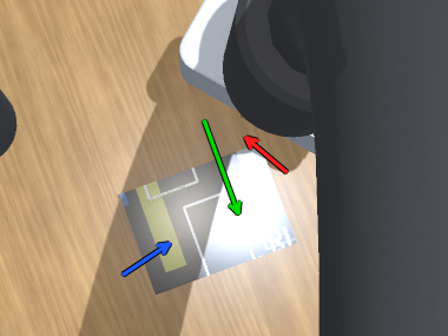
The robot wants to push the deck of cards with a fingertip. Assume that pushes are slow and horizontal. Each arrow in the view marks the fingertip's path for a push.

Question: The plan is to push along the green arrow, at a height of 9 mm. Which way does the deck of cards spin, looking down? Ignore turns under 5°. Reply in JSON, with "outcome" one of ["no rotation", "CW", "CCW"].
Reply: {"outcome": "CW"}
